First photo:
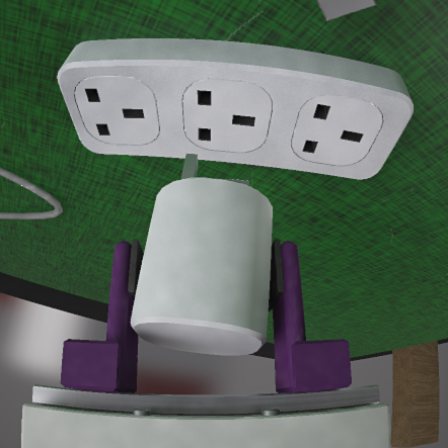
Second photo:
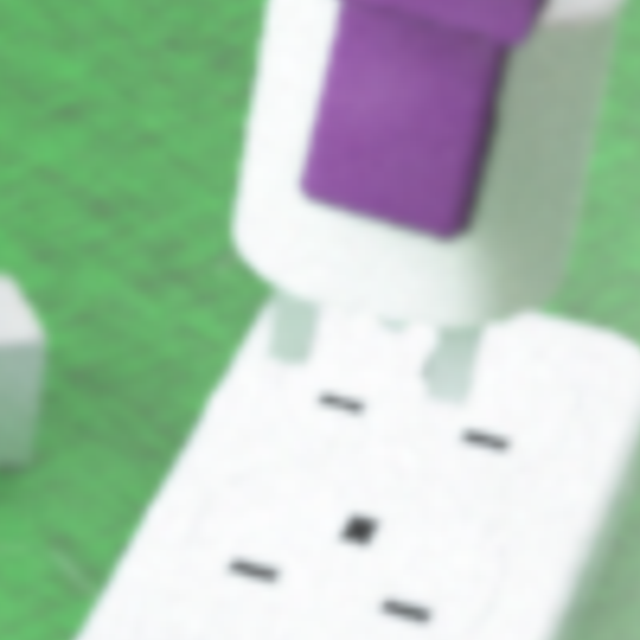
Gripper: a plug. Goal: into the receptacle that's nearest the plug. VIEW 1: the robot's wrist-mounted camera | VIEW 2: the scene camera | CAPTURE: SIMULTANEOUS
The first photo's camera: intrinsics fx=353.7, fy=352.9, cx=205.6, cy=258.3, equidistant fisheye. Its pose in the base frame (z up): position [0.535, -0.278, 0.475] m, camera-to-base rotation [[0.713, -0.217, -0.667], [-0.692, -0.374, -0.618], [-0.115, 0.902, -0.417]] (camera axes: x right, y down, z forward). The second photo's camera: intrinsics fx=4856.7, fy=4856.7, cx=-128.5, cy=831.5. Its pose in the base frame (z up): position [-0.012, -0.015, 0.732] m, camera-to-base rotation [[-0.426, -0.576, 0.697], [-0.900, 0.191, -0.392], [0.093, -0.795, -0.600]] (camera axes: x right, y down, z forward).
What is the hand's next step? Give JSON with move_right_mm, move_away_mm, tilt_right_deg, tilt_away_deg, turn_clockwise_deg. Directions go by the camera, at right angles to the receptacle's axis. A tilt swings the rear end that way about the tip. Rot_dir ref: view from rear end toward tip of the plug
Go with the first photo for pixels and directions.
{"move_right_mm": 0.2, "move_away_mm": 0.1, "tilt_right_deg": 0, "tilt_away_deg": 0, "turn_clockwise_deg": 0}
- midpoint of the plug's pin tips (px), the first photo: (218, 180)
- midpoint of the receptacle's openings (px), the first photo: (226, 119)
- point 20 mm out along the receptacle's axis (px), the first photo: (222, 152)
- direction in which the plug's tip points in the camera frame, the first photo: [0.12, -0.90, 0.42]
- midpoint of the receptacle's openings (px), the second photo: (346, 556)
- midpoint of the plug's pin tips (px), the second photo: (384, 347)
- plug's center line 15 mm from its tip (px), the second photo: (401, 252)
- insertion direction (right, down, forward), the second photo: [-0.09, 0.79, 0.60]
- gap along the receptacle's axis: 34.4 mm
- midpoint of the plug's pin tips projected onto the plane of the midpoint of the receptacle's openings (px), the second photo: (345, 556)
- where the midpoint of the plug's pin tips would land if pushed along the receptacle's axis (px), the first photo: (225, 118)
